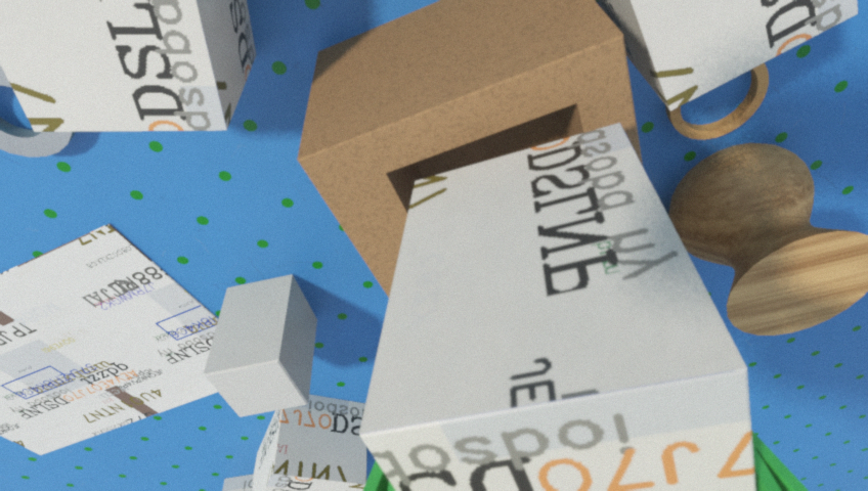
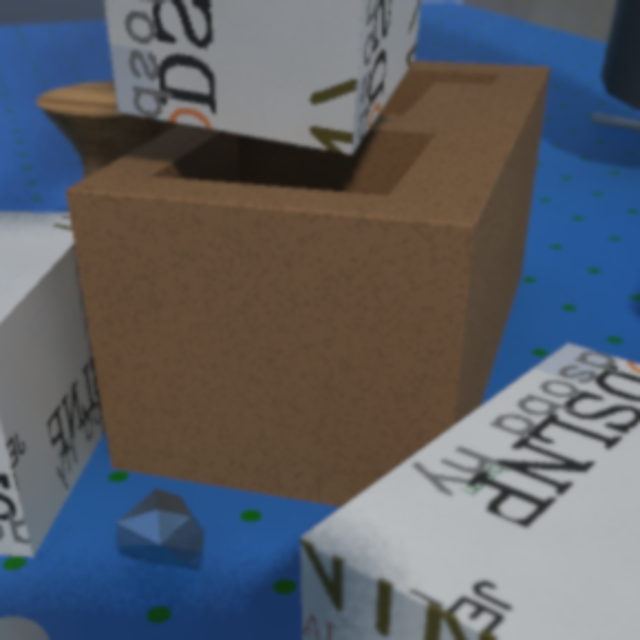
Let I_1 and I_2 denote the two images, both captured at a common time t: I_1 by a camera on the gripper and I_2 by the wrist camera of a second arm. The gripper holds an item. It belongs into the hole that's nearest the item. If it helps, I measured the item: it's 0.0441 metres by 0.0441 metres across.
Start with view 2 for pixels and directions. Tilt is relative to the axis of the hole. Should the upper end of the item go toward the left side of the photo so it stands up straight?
Yes

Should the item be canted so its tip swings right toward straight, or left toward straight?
Right

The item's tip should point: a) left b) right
b

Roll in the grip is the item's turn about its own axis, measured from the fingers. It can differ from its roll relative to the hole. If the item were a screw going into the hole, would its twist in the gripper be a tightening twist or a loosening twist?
It would be a loosening twist of 17 degrees.

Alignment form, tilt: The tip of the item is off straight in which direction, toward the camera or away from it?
The tip is off straight by 11° away from the camera.

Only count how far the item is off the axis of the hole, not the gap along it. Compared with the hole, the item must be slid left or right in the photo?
Right

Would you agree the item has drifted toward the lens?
No

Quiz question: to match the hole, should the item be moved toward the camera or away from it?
Toward it
